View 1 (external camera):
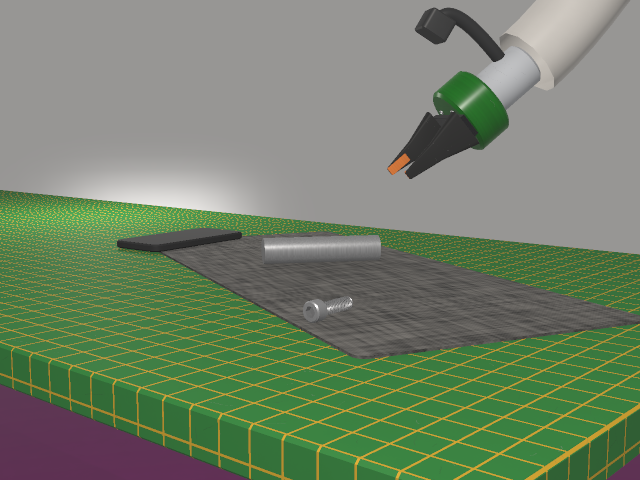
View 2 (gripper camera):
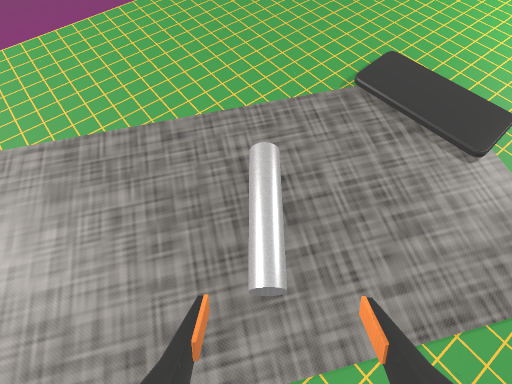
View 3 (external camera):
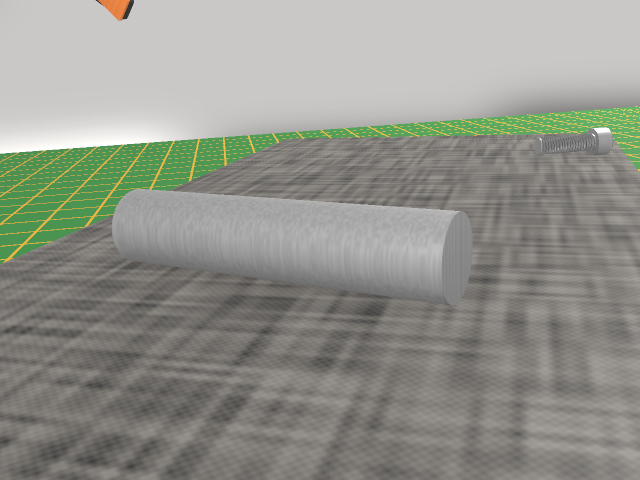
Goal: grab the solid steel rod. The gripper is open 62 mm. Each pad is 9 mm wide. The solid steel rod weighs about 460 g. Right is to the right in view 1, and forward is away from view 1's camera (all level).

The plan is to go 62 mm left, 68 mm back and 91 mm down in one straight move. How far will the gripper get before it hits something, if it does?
About 83 mm
